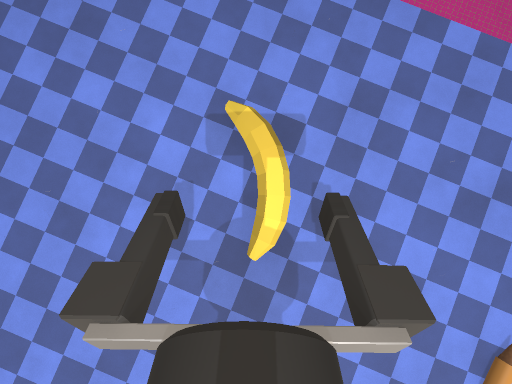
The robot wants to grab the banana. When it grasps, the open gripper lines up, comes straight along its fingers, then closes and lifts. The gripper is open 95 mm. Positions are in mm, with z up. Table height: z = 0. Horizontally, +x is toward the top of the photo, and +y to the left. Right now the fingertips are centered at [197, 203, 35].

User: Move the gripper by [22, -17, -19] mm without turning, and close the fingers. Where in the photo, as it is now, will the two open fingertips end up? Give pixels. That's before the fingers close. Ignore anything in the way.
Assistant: [212, 175] and [334, 176]

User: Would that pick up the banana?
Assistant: Yes.

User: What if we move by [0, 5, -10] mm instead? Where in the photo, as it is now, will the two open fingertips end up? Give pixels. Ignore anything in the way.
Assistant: [180, 203] and [311, 205]

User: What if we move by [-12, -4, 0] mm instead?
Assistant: [187, 221] and [327, 223]

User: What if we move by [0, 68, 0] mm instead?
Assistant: [83, 203] and [222, 205]

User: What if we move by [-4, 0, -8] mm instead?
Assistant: [186, 209] and [318, 211]

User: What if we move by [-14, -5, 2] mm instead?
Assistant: [188, 224] and [330, 226]

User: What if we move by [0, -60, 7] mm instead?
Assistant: [270, 203] and [416, 205]

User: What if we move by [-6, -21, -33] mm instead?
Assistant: [220, 210] and [334, 212]
